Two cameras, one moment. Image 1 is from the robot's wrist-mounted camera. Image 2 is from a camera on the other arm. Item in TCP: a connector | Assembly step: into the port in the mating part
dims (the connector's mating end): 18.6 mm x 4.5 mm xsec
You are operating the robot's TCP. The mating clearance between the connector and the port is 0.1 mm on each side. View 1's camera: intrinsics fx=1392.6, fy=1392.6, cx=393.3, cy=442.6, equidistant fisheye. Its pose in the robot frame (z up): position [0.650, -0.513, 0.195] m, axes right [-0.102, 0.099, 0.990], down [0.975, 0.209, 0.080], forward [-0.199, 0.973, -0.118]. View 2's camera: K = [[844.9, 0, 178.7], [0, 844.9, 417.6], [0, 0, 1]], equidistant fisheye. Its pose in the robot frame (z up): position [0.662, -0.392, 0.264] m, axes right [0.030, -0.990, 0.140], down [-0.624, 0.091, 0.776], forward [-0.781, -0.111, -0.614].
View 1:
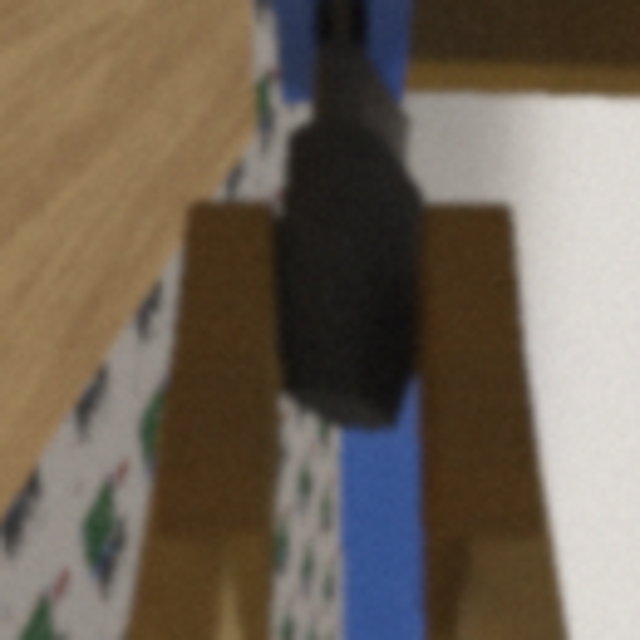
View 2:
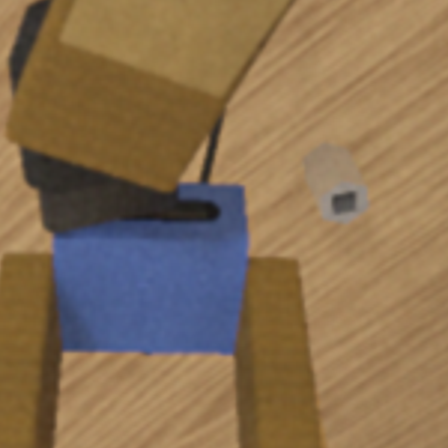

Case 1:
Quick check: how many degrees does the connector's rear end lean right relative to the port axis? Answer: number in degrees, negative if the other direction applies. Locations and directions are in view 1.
-2
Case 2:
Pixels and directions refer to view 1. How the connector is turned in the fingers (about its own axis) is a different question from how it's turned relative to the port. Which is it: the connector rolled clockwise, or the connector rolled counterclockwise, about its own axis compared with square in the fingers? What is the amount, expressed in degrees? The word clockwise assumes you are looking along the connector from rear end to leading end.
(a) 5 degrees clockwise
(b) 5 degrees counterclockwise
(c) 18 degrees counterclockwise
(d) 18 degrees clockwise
c
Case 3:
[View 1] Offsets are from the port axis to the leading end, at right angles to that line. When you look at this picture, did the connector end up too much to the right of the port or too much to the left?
right
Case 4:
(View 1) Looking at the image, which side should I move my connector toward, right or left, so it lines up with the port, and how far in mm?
Left, 2.3 mm
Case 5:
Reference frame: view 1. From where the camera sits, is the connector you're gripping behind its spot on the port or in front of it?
Behind
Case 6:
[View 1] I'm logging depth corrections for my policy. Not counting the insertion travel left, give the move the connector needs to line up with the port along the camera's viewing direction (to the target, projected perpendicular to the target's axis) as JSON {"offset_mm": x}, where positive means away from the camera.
{"offset_mm": -5.4}
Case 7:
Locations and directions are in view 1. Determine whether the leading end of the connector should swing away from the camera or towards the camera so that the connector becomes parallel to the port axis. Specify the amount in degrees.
1 degree away
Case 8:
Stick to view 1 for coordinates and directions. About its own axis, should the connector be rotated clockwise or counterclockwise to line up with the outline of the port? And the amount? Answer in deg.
18 degrees clockwise
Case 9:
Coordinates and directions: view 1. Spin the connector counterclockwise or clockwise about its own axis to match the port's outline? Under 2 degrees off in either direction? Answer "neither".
clockwise
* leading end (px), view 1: [365, 84]
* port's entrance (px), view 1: [341, 42]
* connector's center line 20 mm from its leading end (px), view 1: [351, 290]
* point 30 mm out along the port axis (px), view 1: [328, 366]
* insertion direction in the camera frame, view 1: [0.02, -0.98, 0.21]
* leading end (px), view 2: [110, 211]
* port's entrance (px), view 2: [151, 209]
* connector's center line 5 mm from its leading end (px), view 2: [108, 182]
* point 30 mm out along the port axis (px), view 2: [156, 15]
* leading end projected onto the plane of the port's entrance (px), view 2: [110, 220]
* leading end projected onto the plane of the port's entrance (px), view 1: [365, 70]
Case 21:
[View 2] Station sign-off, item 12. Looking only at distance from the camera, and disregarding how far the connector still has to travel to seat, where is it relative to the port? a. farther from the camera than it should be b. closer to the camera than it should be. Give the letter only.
b
